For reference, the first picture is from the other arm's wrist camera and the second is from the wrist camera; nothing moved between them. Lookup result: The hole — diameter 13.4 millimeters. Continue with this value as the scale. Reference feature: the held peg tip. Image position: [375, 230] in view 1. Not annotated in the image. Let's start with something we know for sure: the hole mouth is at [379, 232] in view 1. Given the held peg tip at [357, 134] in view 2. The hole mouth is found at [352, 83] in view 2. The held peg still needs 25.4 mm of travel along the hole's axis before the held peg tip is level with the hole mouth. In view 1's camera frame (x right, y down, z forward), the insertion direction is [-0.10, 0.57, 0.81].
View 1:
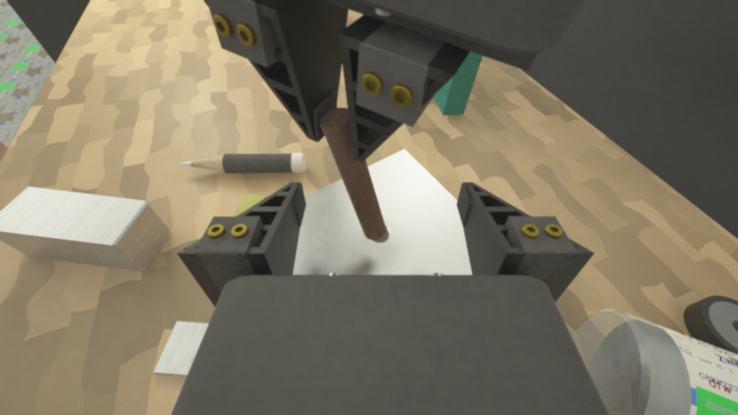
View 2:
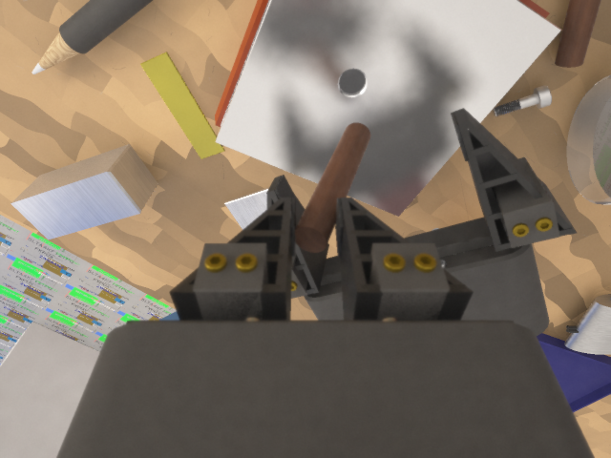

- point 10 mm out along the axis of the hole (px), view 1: [381, 224]
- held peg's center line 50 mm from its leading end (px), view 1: [351, 162]
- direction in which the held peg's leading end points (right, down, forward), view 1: [0.21, 0.65, 0.73]
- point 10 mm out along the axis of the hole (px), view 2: [354, 91]
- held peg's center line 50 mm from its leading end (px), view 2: [327, 200]
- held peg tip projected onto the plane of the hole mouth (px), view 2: [352, 110]
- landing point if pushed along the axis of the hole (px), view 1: [370, 251]
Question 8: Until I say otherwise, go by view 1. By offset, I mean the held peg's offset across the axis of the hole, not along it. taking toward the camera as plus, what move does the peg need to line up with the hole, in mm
-14 mm
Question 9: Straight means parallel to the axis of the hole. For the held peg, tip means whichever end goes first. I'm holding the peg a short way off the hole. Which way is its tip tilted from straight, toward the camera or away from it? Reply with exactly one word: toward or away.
toward
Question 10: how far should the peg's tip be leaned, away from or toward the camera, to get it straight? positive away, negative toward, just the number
+3°
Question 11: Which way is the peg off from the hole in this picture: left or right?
left
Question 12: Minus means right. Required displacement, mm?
-3 mm
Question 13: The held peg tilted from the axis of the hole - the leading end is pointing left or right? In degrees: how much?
right, 19 deg
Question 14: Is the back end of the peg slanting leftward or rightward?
It slants leftward.
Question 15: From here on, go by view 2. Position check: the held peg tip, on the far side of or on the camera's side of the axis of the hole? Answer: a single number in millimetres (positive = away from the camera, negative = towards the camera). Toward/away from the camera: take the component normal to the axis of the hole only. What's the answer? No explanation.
14
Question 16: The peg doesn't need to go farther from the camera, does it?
No, it doesn't.
